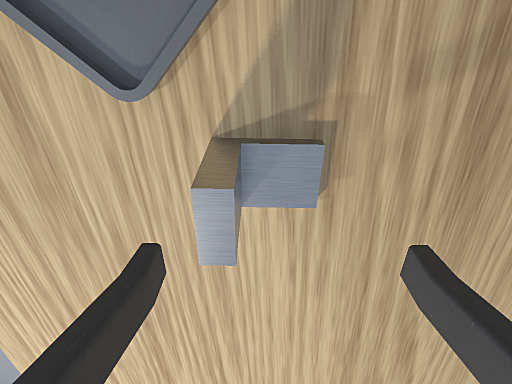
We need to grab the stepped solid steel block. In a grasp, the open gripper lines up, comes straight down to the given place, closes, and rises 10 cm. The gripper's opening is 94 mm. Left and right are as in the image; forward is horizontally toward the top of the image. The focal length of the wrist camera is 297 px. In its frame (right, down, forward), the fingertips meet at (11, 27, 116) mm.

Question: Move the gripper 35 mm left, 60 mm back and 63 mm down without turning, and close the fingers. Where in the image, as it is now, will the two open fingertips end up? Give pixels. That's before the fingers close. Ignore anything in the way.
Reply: (151, 260) and (289, 261)

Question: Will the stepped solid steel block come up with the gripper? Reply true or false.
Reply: false
